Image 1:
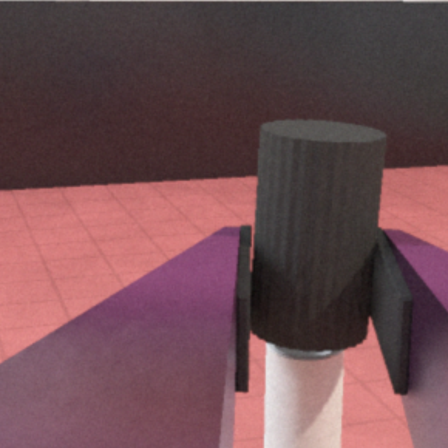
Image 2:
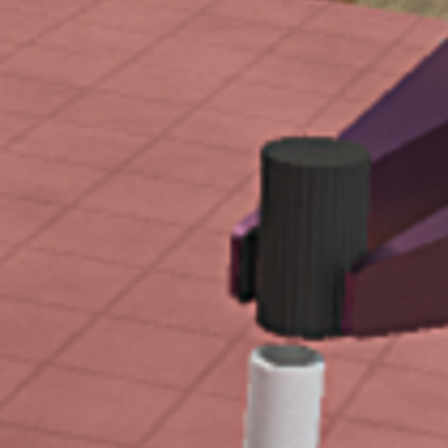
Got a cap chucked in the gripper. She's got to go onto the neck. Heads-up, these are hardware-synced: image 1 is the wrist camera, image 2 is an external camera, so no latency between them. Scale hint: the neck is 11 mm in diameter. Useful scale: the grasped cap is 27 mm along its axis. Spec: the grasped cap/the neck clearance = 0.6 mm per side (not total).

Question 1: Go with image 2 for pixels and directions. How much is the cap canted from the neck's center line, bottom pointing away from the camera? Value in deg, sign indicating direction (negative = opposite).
-1
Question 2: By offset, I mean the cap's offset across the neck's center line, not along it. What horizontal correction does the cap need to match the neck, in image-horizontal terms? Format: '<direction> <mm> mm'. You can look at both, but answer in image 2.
left 3 mm
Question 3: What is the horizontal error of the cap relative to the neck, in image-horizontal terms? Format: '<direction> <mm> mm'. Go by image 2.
right 3 mm
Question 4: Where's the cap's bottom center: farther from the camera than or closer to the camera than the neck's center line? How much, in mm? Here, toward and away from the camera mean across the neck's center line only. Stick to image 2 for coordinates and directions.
Farther, 4 mm
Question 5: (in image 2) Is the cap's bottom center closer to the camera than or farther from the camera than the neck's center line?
Farther
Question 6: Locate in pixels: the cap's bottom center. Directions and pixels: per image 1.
x=307, y=329
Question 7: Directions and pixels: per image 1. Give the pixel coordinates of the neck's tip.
x=305, y=344
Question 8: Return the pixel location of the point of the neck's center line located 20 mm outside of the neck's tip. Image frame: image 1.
x=309, y=205
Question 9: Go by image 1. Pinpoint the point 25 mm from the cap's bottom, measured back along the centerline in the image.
x=322, y=146
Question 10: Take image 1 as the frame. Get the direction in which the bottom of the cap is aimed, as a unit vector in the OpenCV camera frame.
[-0.06, 0.97, 0.25]
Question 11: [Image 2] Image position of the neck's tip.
x=287, y=355
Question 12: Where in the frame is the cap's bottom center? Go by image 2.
x=308, y=322
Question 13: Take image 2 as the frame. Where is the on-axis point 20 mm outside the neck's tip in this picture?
x=297, y=230
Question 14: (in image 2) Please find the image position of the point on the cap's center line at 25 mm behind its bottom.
x=315, y=163
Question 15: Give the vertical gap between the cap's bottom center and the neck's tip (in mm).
4 mm
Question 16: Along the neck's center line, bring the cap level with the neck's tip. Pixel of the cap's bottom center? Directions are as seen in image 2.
x=306, y=347
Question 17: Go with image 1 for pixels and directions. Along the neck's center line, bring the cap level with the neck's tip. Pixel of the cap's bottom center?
x=306, y=357
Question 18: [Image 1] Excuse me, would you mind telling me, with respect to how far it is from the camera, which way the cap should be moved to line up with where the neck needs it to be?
Farther from the camera
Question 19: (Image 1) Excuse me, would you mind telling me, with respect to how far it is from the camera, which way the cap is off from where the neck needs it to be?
Too near the camera
